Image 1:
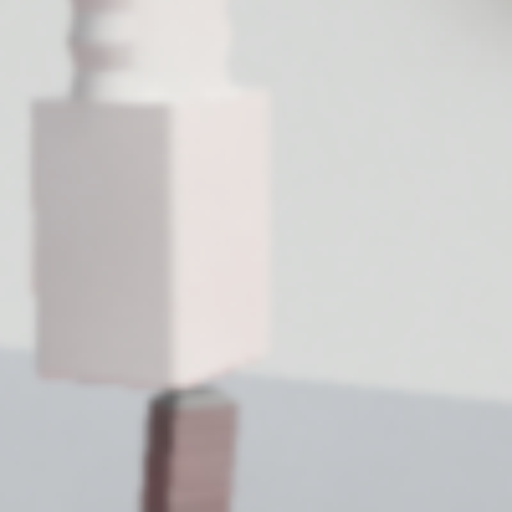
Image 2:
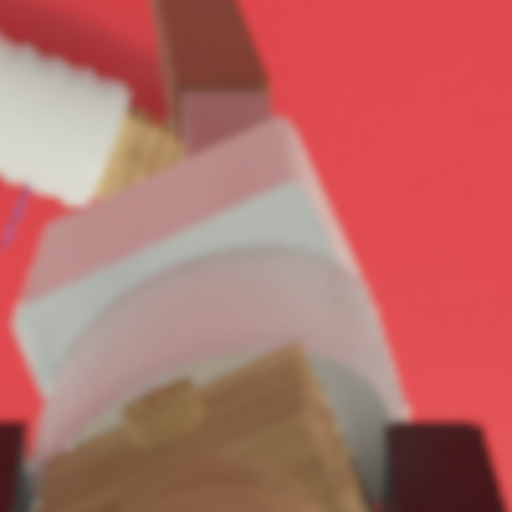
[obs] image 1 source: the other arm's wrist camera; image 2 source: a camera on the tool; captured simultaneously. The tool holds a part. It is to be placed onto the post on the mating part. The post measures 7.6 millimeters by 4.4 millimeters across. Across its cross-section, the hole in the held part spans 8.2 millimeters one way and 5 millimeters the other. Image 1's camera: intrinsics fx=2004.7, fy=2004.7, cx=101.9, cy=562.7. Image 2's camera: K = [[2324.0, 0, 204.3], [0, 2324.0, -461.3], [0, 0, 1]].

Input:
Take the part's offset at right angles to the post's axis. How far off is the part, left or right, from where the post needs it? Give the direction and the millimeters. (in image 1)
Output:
3.9 mm left

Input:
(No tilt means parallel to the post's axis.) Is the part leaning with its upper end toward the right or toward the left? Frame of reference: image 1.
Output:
Its upper end is leaning toward the left.

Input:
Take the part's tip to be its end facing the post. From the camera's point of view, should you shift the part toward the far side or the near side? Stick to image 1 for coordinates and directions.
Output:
The far side
